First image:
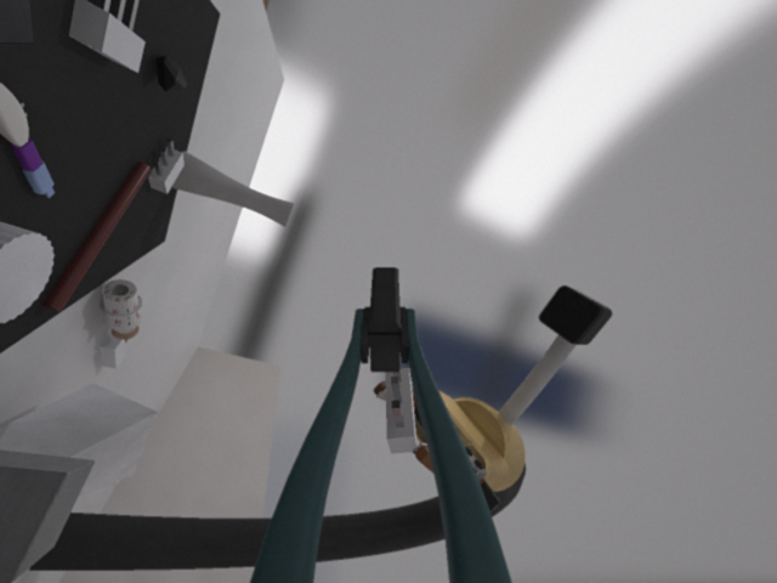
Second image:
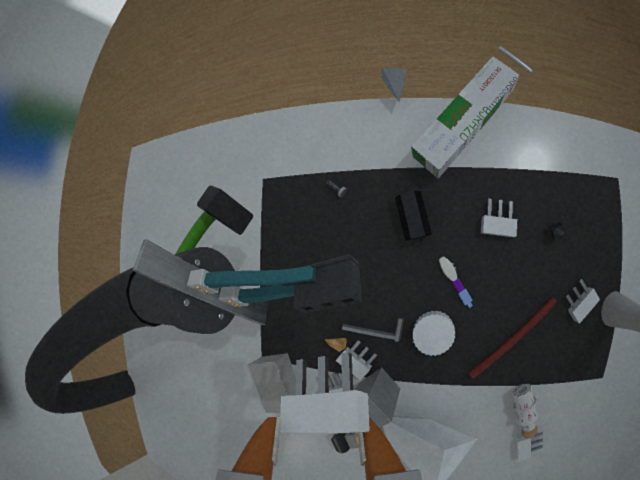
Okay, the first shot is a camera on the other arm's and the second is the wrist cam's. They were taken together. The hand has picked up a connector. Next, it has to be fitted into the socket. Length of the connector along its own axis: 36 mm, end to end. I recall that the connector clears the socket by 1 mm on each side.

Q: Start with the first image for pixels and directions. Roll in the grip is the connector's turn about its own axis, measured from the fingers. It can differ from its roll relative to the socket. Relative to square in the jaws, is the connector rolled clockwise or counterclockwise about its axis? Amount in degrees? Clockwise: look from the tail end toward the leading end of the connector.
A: Counterclockwise, 30 degrees
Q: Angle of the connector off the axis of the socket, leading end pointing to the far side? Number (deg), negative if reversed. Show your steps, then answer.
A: Leading end at (394, 379)
30 mm back along its center line: (401, 411)
If it were straight, that would be at (394, 415)
The difference has a component of 3.9 px to the far side
At about 1.77 px/mm, that's 3.9 / 1.77 = 2.2 mm
Its tail end leans asin(2.2 / 30) = 4° that way, so its leading end points to the near side
Answer: -4
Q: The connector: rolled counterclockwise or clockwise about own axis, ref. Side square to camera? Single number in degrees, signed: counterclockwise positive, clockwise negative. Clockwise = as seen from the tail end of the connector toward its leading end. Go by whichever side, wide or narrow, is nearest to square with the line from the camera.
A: +8
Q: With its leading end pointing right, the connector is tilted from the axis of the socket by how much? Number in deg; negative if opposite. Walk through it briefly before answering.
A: Leading end at (394, 379)
30 mm back along its center line: (401, 411)
If it were straight, that would be at (394, 415)
The difference has a component of 7.2 px right
At about 1.92 px/mm, that's 7.2 / 1.92 = 3.8 mm
Its tail end leans asin(3.8 / 30) = 7° that way, so its leading end points left
Answer: -7
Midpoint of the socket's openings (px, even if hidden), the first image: (385, 338)
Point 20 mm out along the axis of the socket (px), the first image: (385, 369)
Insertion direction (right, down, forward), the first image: [0.00, -0.79, -0.62]
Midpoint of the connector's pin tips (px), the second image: (323, 357)
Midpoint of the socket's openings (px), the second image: (326, 305)
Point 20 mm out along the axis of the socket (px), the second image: (327, 343)
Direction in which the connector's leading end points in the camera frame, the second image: [0.00, -0.77, 0.63]
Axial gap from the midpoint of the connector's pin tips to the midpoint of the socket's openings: 27.3 mm
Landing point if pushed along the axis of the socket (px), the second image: (322, 303)
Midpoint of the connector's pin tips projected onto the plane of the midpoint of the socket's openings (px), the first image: (395, 338)
